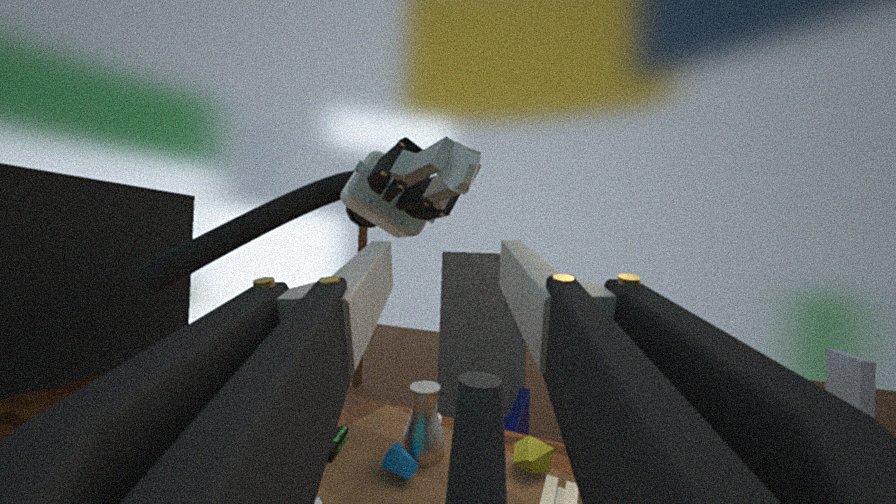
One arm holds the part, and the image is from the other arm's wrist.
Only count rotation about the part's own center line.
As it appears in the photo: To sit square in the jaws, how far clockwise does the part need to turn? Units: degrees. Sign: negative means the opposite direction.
+18
